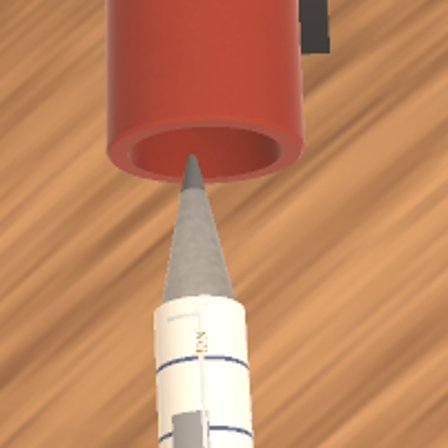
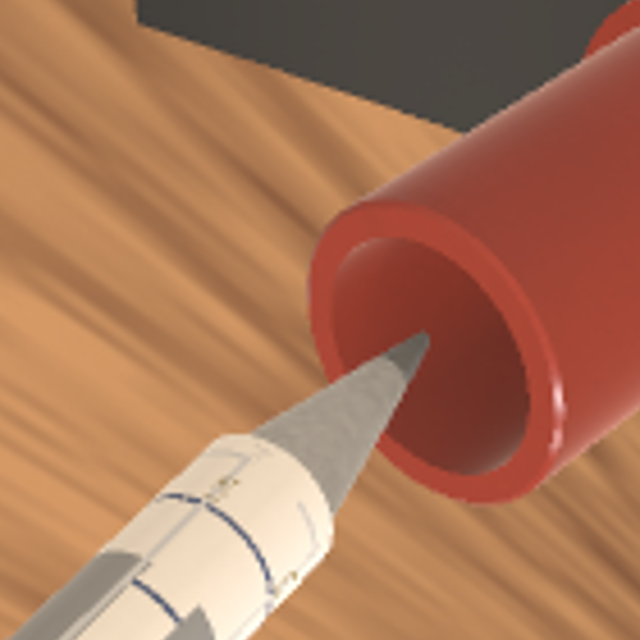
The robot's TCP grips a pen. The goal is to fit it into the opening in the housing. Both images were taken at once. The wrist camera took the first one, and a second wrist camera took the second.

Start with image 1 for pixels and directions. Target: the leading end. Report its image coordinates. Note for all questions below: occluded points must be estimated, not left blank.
[191, 157]
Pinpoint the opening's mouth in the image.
[205, 154]
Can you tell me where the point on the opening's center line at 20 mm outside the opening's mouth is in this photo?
[209, 320]
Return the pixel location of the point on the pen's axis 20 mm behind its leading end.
[199, 314]
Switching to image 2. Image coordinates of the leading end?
[424, 338]
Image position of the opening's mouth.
[427, 357]
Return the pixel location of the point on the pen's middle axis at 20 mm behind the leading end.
[264, 502]
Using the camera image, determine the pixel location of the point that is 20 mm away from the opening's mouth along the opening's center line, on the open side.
[227, 493]
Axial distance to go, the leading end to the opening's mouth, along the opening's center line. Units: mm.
0.2 mm
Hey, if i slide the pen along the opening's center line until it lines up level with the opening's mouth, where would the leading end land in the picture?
[426, 337]
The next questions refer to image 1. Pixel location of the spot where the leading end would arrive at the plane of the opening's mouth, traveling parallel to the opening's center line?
[191, 155]
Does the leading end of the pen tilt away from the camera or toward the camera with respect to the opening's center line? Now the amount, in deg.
10° away
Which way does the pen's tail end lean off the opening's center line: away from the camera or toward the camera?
Toward
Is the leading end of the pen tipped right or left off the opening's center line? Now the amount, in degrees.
1° left
